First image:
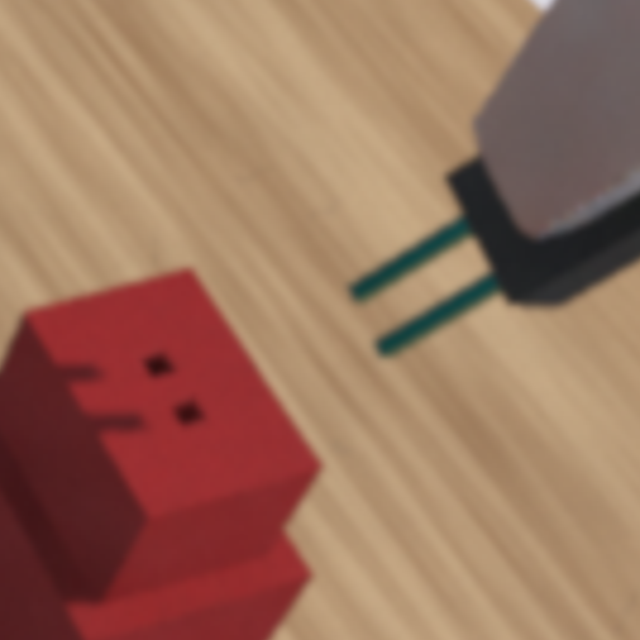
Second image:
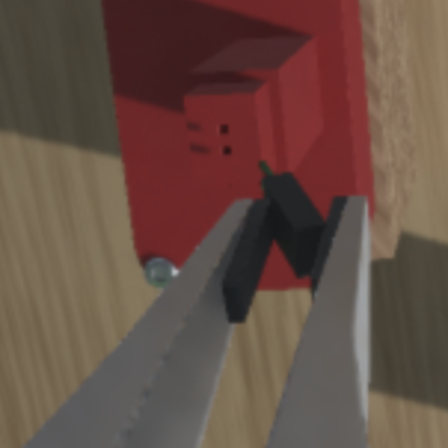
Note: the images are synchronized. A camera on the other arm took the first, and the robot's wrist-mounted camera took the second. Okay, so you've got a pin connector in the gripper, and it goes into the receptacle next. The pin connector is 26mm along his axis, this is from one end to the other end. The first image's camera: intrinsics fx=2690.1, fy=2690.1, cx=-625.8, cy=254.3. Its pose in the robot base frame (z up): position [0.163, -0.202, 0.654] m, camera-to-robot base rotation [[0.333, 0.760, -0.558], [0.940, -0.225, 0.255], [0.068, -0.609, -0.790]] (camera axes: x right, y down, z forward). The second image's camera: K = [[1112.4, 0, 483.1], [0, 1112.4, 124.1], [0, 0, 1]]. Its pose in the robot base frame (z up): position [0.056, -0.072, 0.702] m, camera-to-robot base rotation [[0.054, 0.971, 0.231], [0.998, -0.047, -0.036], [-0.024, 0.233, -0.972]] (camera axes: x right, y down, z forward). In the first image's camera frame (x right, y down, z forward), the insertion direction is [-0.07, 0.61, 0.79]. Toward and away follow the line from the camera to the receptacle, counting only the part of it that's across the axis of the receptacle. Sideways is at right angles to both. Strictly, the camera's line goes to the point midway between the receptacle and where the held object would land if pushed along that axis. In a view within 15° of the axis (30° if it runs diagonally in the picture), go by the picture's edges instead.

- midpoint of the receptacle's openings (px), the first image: [171, 387]
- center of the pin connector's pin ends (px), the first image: [368, 322]
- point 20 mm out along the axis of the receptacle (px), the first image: [287, 167]
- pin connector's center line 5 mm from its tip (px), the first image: [440, 278]
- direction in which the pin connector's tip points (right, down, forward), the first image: [-0.53, 0.49, 0.69]
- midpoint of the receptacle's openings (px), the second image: [224, 140]
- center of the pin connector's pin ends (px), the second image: [262, 173]
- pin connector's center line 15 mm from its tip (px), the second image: [289, 215]
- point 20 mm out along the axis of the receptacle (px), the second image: [189, 174]
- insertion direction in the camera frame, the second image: [0.02, -0.23, 0.97]
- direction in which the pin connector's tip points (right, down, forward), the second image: [-0.42, -0.36, 0.83]
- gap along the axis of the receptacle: 8.2 mm
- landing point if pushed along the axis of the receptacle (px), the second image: [273, 159]
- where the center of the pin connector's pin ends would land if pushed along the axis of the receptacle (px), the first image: [317, 405]

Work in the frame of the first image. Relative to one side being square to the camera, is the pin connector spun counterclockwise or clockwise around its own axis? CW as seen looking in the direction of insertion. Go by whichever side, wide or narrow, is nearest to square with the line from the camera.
clockwise

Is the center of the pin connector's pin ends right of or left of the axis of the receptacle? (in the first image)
right

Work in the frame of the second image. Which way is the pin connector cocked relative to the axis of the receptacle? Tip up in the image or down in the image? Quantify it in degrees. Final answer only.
9° up

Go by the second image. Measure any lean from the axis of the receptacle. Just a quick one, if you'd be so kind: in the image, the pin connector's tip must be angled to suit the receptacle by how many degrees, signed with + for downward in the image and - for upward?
+9°
